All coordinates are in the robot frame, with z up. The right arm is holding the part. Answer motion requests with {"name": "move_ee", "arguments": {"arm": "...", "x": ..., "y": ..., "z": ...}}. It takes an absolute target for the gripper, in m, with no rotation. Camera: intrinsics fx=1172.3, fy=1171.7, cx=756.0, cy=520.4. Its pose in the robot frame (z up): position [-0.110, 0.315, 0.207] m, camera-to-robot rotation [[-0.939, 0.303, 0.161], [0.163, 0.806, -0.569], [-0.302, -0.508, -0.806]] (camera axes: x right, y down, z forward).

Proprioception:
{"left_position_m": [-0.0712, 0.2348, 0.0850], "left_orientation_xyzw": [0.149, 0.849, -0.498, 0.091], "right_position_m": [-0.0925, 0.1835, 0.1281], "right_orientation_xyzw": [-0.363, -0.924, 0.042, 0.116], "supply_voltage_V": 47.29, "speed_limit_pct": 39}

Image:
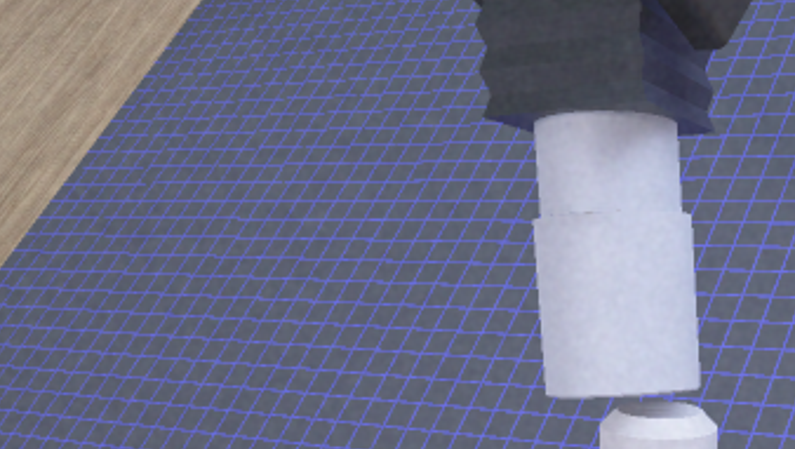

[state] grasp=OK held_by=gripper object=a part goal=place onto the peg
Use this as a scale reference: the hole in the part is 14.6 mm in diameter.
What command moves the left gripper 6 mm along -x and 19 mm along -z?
{"name": "move_ee", "arguments": {"arm": "left", "x": -0.0772, "y": 0.2348, "z": 0.0660}}
